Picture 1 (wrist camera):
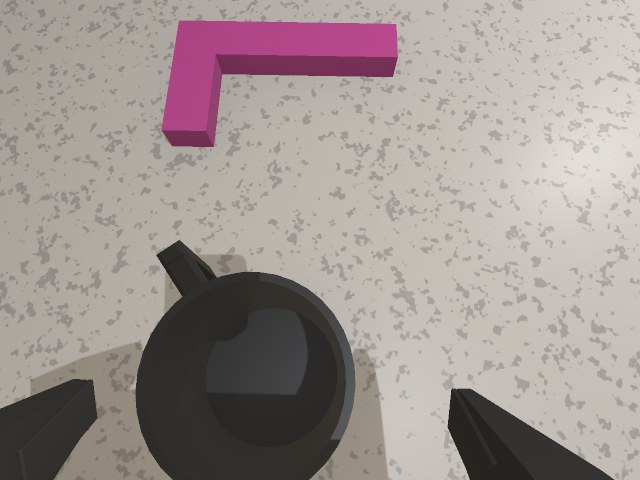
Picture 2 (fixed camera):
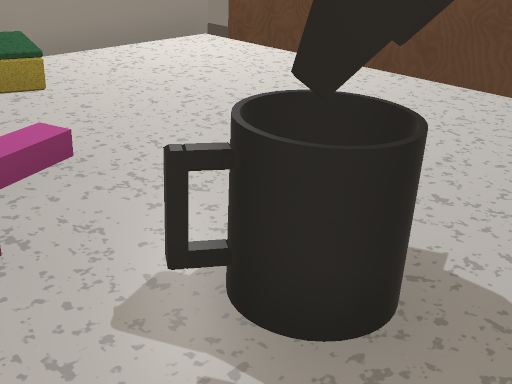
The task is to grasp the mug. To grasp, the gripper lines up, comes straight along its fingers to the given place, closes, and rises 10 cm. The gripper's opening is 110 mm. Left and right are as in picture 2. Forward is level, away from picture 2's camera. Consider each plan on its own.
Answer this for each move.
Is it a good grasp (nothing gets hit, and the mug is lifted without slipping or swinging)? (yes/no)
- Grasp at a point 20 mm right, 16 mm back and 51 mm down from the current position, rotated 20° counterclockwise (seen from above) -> no
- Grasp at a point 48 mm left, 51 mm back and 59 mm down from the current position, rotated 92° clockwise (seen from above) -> no
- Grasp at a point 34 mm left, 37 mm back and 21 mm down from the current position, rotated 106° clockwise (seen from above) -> no
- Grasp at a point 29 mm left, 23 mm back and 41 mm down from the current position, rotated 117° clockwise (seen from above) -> yes
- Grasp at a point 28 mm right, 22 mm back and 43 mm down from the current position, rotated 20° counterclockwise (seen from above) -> no
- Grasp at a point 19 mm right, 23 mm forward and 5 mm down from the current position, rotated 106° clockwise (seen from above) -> no
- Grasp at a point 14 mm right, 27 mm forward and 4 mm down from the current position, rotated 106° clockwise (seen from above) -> no
